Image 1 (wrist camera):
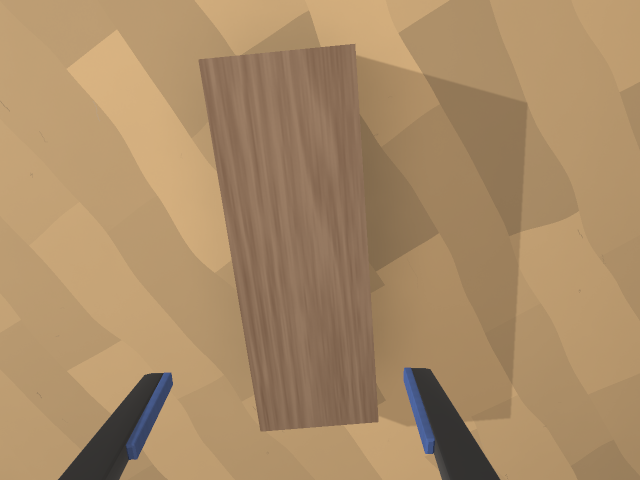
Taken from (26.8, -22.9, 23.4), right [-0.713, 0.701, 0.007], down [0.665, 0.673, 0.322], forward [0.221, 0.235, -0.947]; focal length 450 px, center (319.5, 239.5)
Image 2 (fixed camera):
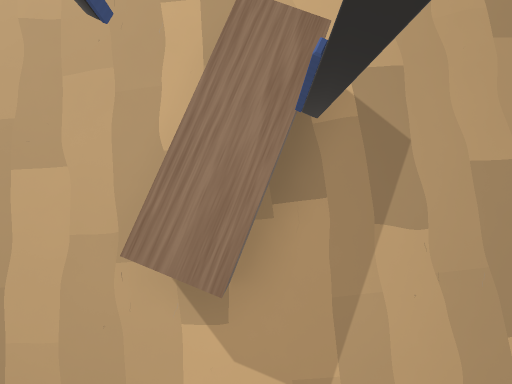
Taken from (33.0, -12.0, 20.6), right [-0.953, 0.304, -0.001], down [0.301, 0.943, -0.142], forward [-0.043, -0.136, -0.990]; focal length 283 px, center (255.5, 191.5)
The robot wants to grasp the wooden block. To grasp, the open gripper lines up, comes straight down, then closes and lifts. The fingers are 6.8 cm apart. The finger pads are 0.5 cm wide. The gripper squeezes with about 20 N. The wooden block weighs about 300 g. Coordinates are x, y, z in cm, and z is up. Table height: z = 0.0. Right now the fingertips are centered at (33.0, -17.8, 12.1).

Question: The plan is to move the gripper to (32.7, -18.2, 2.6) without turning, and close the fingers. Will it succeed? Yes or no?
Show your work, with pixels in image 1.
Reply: Open fingertips: (230, 250) and (368, 248)
Their height above the table: 2.6 cm
Way in: clear.
The fingers overlap it by 2.1 cm from their tips.
Width at the pads: 6.0 cm
Once gripped, the pads press on it about 5° from head-on.
Weight: about 300 g
Center of mass: (302, 248), 0.2 cm horizontally from the middle of where it's gripped
The pads can hold that.
Answer: Yes
